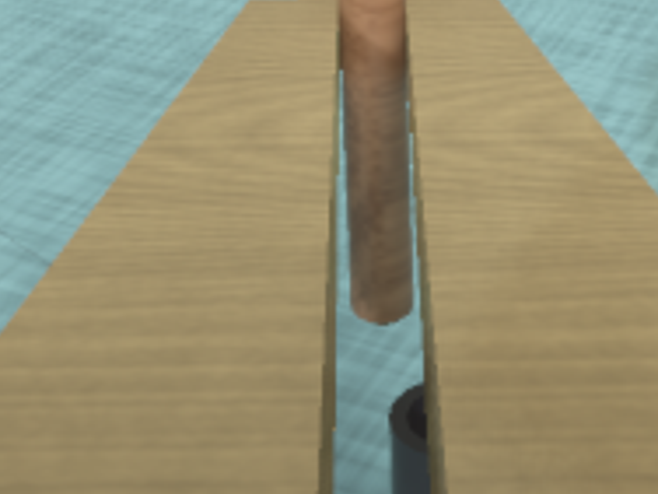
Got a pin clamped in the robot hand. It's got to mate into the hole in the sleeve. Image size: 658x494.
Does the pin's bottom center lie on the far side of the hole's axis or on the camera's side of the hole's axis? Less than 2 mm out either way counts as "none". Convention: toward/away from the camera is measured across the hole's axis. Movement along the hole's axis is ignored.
none
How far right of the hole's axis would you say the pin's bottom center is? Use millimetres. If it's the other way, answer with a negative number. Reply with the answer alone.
-5.2
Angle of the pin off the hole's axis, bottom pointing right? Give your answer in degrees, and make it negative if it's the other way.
0
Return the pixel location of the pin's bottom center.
x=382, y=311
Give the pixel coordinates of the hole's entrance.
x=448, y=416
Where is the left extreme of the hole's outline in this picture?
x=406, y=417
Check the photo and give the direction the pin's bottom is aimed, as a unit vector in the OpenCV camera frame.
[0.04, 0.94, 0.34]
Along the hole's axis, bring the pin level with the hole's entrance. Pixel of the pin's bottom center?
x=385, y=416
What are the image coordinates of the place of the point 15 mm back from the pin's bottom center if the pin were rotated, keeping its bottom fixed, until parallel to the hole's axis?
x=377, y=151
